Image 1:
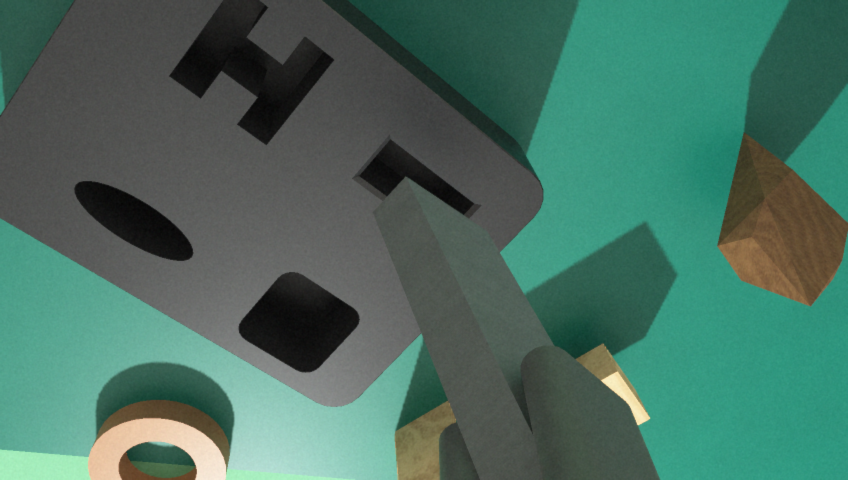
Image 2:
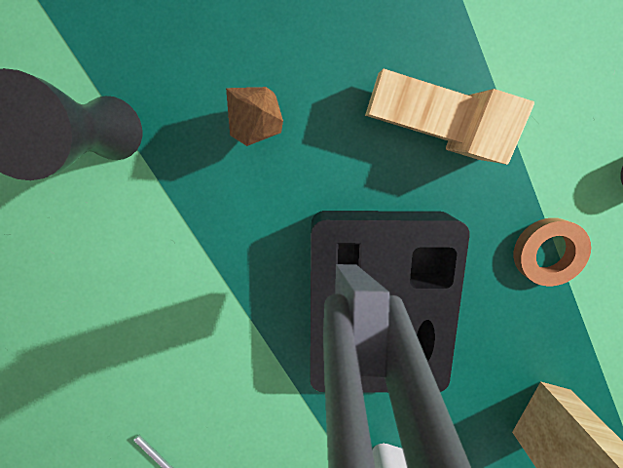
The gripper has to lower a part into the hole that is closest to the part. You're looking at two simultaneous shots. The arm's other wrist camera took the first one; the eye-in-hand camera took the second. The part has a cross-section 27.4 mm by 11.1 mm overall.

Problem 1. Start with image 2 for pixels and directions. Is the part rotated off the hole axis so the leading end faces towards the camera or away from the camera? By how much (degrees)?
Away, 14 degrees

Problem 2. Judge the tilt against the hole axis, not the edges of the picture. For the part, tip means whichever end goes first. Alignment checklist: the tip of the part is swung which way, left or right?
left

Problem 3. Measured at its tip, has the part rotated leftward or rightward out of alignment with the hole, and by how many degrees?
Leftward, 4°

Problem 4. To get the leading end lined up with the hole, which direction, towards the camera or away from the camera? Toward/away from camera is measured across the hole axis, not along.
Towards

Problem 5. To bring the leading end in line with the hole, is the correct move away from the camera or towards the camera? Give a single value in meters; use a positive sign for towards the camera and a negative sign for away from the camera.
+0.001
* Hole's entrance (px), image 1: (418, 192)
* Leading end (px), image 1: (431, 221)
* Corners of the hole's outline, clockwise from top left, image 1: (390, 140), (475, 205), (443, 239), (358, 177)
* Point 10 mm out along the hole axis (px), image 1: (421, 208)
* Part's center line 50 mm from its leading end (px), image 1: (510, 379)
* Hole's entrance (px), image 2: (348, 267)
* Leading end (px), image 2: (345, 289)
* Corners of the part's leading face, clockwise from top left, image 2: (336, 264), (356, 264), (354, 315), (334, 314)
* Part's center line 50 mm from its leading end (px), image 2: (357, 312)
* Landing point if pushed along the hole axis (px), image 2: (341, 270)
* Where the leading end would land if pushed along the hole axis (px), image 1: (421, 176)
